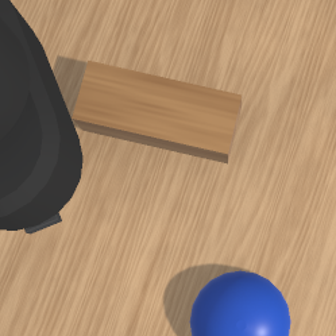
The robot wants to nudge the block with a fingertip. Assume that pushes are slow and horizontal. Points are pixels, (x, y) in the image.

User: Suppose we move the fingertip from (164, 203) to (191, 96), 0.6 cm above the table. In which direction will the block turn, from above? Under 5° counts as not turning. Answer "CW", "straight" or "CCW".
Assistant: CCW

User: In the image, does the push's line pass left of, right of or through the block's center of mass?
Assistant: Right of it

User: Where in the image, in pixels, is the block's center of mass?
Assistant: (160, 113)
